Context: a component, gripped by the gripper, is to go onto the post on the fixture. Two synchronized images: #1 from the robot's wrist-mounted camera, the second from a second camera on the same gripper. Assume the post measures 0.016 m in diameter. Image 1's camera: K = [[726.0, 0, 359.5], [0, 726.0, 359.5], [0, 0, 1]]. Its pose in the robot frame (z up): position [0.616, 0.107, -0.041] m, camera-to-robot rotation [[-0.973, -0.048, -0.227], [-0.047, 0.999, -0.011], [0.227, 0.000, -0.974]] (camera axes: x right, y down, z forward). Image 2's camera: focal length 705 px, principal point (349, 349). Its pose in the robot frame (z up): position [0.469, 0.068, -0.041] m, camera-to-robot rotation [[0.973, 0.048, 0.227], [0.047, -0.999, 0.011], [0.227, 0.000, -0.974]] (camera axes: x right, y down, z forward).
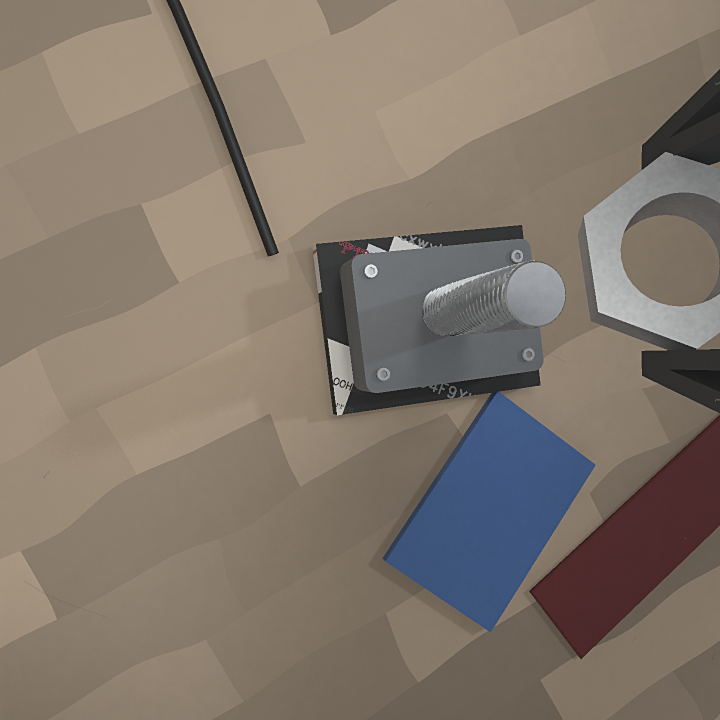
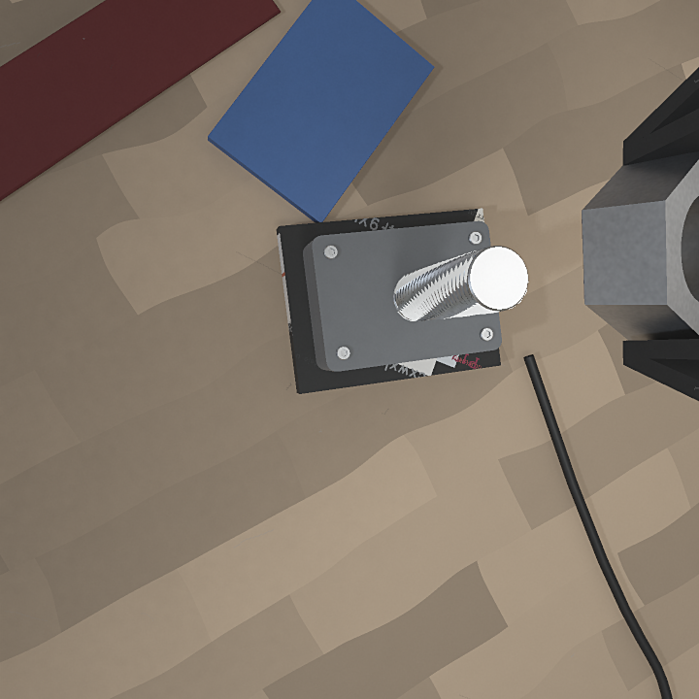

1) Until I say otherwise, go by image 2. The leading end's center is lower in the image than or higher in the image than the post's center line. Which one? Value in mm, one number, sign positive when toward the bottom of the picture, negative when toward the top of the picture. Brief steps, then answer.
Leading end at (624, 253), post at (499, 278)
Gap along the axis ≈ 47.1 mm
Pushed straight on, it lands at (502, 280)
Its miss has a component of 2.8 px toward the bottom of the picture
Scale that way ≈ 4.28 px/mm
Offset = 2.8 / 4.28 = 0.7 mm
Answer: 0.7
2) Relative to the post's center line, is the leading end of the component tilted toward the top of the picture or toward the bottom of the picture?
Up
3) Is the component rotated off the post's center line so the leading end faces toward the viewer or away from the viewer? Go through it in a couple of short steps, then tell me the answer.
If it were straight, the component would be seen about 35° from end-on
It's seen about 60° from end-on
Its rear end leans 60 - 35 = 25° away from the viewer, so its leading end points toward the viewer
Answer: Toward
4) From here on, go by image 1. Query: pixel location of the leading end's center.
(664, 265)
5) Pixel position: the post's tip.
(536, 293)
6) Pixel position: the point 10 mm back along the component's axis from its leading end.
(676, 253)
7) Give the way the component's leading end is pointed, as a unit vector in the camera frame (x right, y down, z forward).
[0.22, 0.05, 0.97]
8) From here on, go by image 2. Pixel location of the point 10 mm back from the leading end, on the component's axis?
(684, 250)
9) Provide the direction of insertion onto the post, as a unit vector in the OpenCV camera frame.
[-0.23, 0.00, 0.97]
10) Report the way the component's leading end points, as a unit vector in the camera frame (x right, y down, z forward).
[-0.63, -0.05, 0.77]
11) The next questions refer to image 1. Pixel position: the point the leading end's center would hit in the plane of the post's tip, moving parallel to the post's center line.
(533, 291)
